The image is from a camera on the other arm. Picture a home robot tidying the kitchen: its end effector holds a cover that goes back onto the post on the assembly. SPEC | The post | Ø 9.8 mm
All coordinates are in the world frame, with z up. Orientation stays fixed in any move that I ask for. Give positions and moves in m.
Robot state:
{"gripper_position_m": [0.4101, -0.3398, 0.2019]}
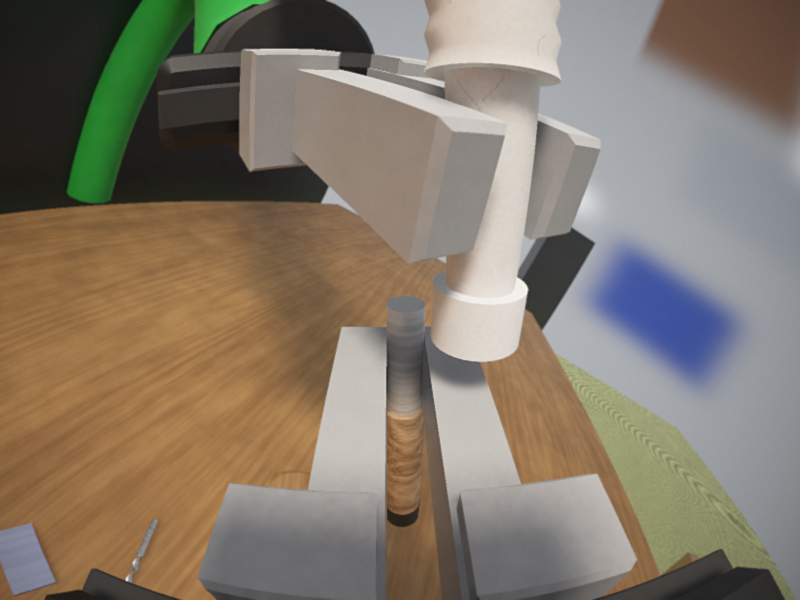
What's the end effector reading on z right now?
0.2019 m
